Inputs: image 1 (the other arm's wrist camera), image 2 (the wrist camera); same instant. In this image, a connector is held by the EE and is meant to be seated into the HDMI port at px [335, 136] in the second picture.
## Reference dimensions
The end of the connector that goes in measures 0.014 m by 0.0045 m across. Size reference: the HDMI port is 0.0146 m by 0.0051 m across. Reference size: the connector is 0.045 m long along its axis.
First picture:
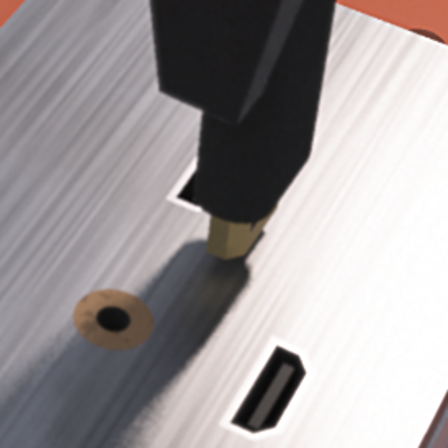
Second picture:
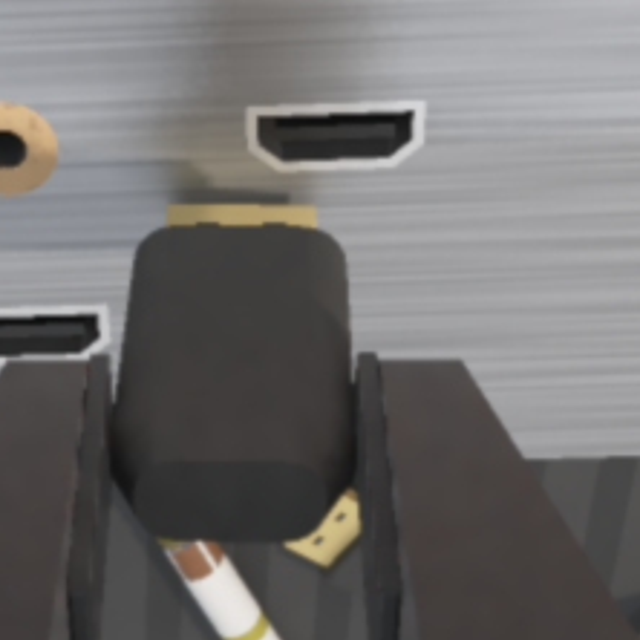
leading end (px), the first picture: (245, 226)
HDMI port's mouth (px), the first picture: (215, 172)
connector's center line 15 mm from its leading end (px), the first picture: (257, 139)
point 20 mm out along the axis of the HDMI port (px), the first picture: (240, 59)
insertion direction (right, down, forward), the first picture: [-0.06, 0.68, 0.73]
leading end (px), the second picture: (241, 225)
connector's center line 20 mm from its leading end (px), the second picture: (237, 334)
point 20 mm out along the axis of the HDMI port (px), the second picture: (346, 254)
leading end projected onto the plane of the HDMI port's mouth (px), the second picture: (241, 213)
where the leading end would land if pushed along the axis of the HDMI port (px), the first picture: (242, 237)
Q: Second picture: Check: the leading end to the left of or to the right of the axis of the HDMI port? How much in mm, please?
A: left, 9.2 mm
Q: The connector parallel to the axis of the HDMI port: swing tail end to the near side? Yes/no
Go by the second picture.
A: no
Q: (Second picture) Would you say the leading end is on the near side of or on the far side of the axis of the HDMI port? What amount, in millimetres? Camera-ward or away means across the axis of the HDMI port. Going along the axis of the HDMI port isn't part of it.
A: far side, 7.9 mm
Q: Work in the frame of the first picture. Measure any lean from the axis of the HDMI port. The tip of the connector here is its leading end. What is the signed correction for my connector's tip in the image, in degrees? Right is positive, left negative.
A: -5°
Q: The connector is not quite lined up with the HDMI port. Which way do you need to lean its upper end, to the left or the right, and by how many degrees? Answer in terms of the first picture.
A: To the right, 5°
